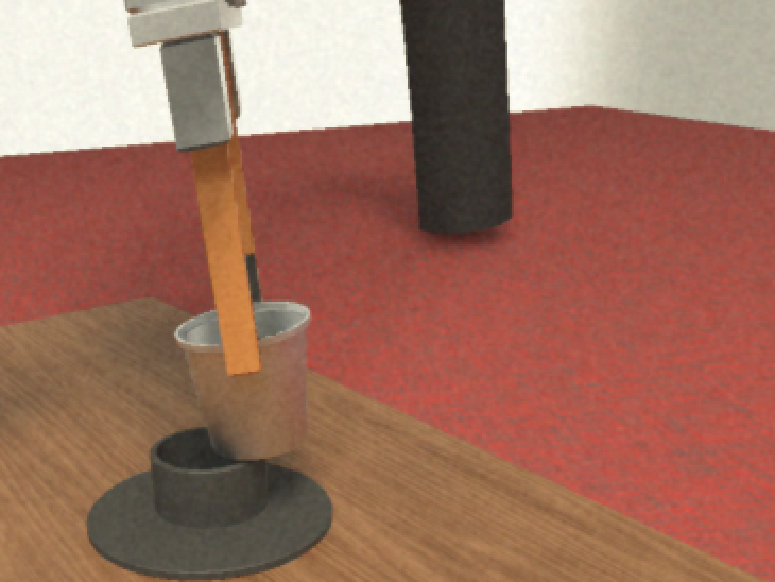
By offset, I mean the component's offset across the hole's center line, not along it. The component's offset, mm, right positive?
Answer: 16.1 mm

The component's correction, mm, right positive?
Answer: -16.1 mm

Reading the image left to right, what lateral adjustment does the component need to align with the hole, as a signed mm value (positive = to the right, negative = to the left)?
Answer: -16.1 mm

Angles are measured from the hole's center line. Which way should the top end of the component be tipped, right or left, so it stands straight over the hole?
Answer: It should be tipped right.
